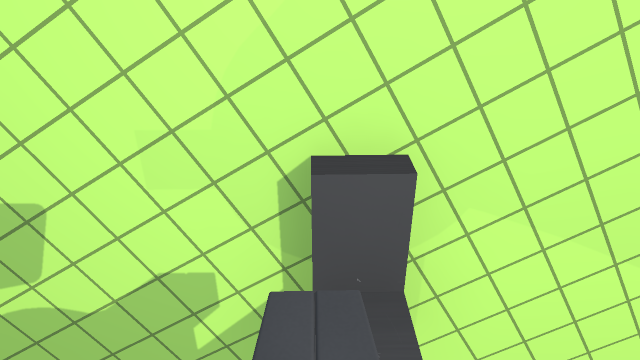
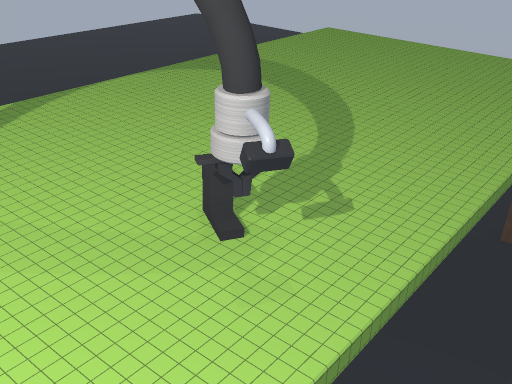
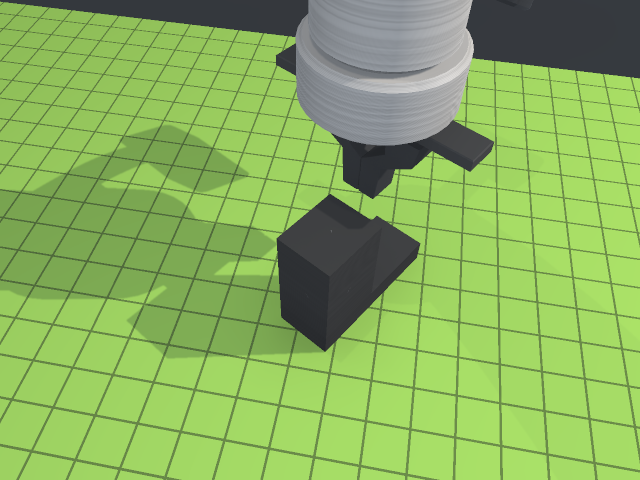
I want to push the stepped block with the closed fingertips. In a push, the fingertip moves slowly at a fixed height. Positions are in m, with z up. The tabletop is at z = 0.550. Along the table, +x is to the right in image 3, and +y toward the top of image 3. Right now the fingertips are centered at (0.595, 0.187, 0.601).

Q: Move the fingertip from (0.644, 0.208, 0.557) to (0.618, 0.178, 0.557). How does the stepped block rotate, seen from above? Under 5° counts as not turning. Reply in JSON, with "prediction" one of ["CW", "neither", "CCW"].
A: {"prediction": "neither"}
